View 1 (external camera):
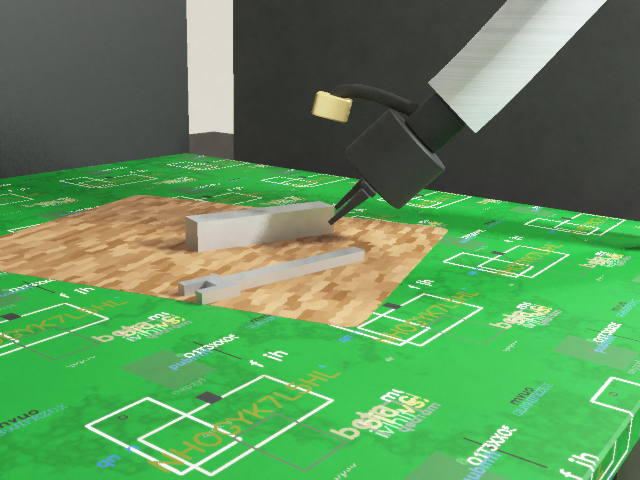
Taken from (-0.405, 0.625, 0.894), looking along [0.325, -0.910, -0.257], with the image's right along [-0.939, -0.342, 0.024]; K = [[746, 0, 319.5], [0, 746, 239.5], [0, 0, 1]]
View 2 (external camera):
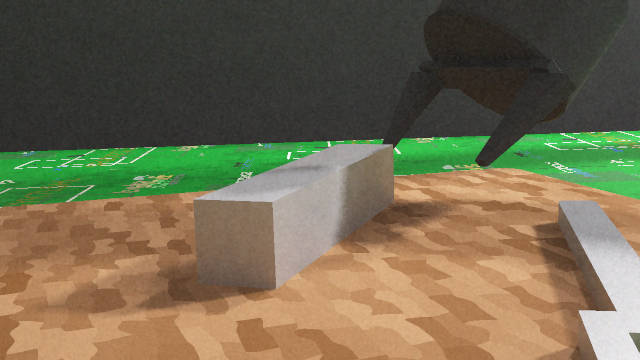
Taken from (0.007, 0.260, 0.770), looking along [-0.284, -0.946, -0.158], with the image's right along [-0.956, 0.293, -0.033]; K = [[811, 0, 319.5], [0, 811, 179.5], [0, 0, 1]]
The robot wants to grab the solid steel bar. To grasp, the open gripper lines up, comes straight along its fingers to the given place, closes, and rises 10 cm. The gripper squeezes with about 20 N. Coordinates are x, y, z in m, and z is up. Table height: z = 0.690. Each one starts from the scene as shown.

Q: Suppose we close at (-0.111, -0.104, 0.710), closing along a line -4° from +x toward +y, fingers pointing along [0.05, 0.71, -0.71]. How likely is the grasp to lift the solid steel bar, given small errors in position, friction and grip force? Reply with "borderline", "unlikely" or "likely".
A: unlikely

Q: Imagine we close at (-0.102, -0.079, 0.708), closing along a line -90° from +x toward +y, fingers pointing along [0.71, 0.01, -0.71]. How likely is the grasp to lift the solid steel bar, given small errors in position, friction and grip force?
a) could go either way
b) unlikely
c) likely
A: b
